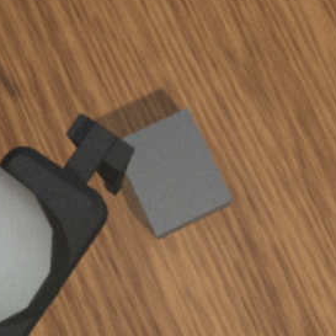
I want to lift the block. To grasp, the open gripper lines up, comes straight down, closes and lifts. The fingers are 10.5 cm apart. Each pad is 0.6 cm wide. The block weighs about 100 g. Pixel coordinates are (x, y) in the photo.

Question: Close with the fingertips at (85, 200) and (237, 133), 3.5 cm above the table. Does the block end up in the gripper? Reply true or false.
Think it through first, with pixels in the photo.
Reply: Way in: clear.
Between the pads: nothing. They close 0.3 cm short of it.
Answer: false
